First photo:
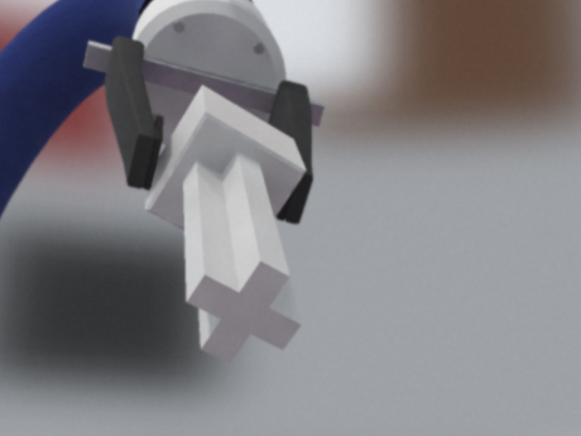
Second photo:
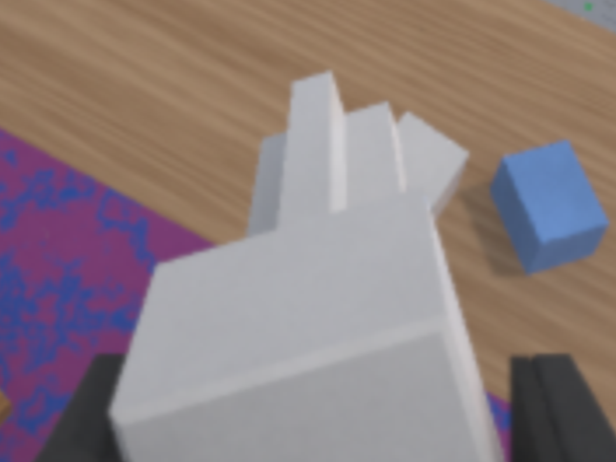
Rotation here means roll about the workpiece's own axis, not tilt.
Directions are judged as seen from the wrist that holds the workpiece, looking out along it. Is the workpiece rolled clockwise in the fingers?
no

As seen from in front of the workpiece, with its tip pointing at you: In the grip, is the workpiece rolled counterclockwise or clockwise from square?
clockwise

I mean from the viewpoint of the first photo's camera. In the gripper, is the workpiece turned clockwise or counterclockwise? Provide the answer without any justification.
clockwise

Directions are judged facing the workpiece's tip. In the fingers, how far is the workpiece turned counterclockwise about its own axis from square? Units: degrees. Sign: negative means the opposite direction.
-17
